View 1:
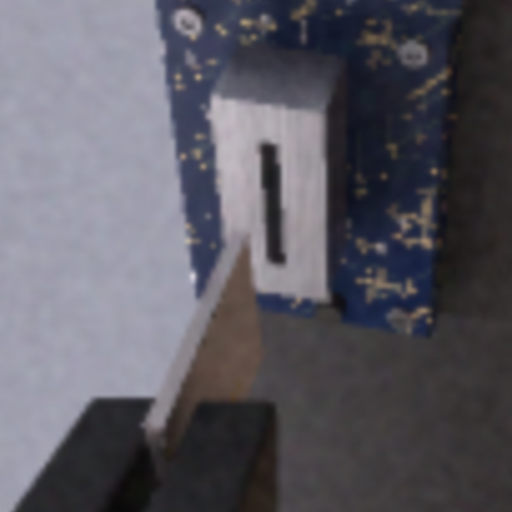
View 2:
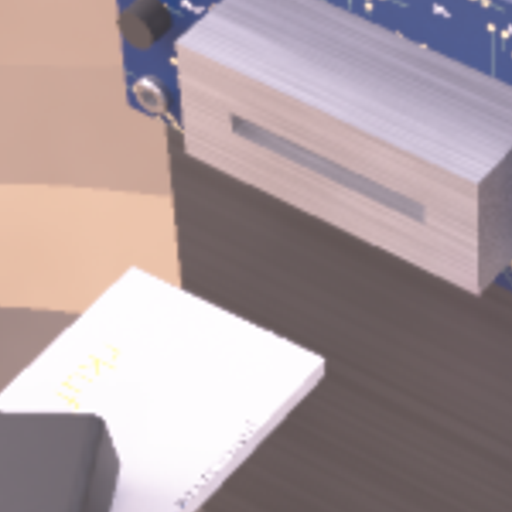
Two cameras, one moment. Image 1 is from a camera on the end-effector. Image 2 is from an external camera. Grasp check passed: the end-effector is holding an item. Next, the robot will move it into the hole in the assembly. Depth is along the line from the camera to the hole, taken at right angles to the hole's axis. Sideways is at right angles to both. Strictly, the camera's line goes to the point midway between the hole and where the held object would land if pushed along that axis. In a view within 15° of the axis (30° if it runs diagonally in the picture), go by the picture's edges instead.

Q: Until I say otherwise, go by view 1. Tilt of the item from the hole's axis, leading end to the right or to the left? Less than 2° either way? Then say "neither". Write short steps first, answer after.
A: Leading end at [248, 294]
10 mm back along its center line: [226, 349]
If it were straight, that would be at [226, 349]
The difference has a component of 0.0 px to the left
At about 7.88 px/mm, that's 0.0 / 7.88 = 0.0 mm
Its back end leans asin(0.0 / 10) = 0° that way
Answer: neither
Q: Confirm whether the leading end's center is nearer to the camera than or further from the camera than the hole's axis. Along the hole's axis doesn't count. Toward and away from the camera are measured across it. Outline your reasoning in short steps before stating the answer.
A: View 1: leading end at [248, 294], hole at [272, 206]
View 2: leading end at [228, 319], hole at [326, 168]
Let g be the gap along the axis, d the offset away from view 1's camera, and s the offset to the right in view 1
s ≈ 1.6 mm
In view 1 it looks 12.2 mm out along the axis: 0.71 g + 0.7 d = 12.2
In view 2 it looks 3.9 mm across the axis (down is positive): -0.97 d + 0.24 s = 3.9
Solving: g = 20.8 mm, d = -3.6 mm
Answer: Nearer
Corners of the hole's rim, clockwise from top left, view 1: [258, 141], [278, 144], [285, 266], [267, 263]
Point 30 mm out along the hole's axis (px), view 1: [209, 356]
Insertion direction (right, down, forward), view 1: [0.18, -0.68, 0.71]
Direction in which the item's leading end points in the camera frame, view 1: [0.18, -0.68, 0.71]
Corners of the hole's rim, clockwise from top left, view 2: [230, 112], [424, 205], [424, 224], [231, 132]
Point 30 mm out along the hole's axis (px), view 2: [146, 346]
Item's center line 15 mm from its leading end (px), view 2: [134, 413]
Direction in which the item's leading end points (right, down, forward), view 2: [0.53, -0.55, 0.64]
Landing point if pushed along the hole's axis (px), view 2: [350, 197]
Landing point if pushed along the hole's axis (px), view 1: [289, 195]
